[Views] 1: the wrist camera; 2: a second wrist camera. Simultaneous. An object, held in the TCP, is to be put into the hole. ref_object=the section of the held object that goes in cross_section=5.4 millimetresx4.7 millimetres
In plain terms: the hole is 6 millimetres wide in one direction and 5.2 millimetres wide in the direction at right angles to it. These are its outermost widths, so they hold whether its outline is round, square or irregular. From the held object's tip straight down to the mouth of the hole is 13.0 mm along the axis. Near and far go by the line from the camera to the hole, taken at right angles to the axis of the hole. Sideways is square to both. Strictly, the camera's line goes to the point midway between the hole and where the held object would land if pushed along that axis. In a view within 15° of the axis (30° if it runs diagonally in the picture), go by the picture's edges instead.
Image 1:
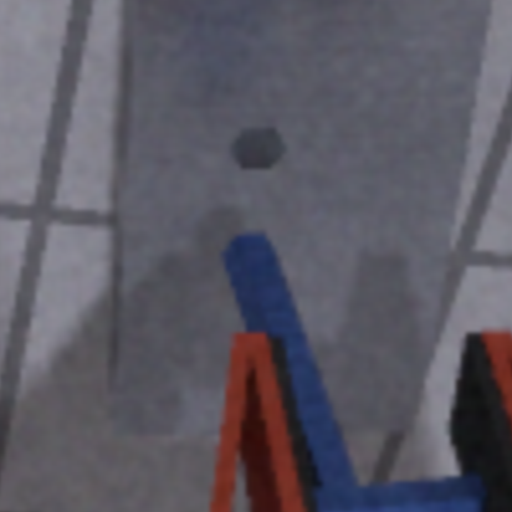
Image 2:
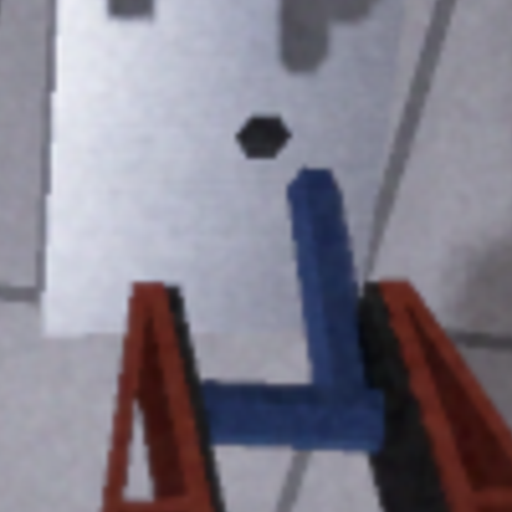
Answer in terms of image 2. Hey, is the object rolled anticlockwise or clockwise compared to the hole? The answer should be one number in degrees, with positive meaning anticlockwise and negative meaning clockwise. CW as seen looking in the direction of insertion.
0.0
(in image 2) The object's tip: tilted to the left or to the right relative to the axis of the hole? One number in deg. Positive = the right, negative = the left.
5.6
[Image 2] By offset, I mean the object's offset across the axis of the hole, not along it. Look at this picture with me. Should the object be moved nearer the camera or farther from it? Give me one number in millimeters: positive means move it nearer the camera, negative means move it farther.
-1 mm
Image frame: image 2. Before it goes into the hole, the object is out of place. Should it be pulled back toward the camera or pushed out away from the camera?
Pushed out
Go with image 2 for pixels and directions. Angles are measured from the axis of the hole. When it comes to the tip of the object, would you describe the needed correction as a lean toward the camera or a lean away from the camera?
Toward
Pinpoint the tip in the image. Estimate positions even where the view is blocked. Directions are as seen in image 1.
(247, 250)
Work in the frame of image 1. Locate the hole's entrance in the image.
(257, 148)
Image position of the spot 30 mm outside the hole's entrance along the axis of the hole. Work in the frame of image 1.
(299, 351)
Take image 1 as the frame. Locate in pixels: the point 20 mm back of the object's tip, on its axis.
(297, 394)
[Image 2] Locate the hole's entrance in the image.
(263, 136)
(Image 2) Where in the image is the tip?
(313, 187)
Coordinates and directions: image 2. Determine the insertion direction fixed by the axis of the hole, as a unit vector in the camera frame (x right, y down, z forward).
[0.01, -0.62, 0.79]
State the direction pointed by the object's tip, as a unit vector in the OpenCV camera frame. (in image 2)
[0.11, -0.61, 0.78]
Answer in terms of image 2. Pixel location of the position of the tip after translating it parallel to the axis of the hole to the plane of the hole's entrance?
(288, 116)
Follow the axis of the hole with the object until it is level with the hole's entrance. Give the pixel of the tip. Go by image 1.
(232, 168)
